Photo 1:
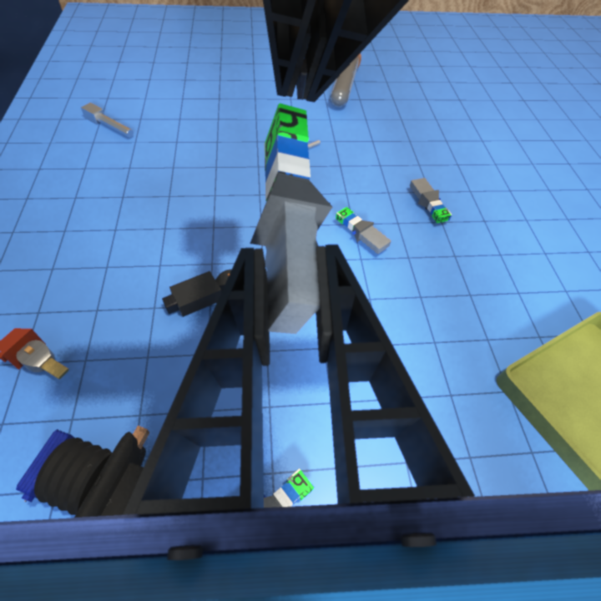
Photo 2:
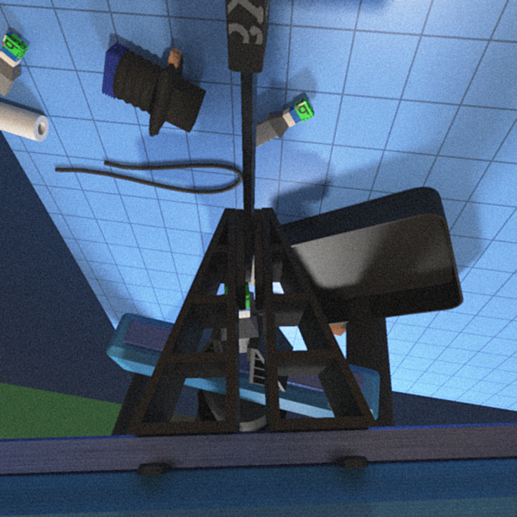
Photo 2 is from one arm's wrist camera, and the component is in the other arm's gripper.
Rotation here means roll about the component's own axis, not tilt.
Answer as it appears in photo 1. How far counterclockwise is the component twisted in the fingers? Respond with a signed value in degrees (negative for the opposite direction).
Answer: -20
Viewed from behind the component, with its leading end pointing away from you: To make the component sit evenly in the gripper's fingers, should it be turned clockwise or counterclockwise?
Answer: counterclockwise
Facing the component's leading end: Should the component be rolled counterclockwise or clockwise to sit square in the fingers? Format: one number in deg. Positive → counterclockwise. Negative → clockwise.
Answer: -20
